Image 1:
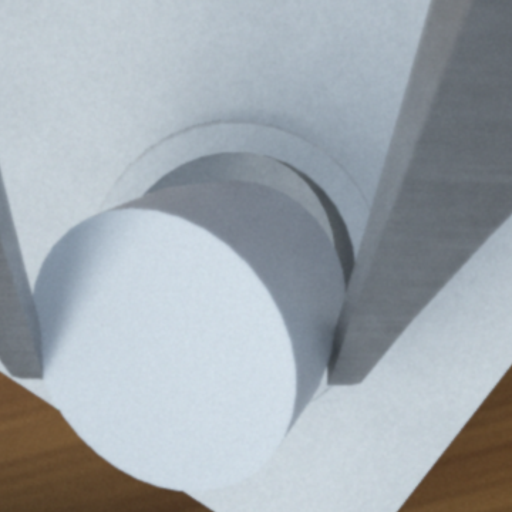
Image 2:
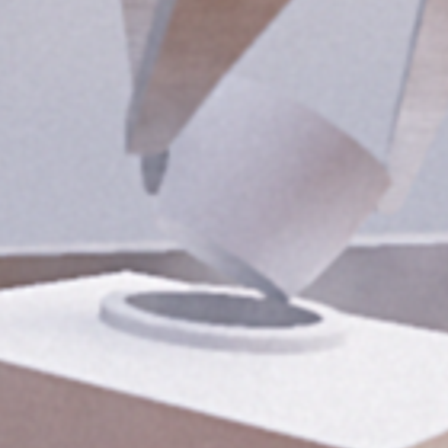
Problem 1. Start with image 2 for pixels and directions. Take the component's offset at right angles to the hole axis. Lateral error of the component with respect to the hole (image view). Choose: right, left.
Left
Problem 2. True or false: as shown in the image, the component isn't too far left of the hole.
False
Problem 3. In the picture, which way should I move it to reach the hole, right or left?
right
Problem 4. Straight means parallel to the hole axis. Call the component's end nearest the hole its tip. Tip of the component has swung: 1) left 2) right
1
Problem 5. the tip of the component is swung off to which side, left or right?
left
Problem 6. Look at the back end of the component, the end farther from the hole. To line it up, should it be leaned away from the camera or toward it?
Toward it
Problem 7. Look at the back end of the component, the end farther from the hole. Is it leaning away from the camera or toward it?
Away
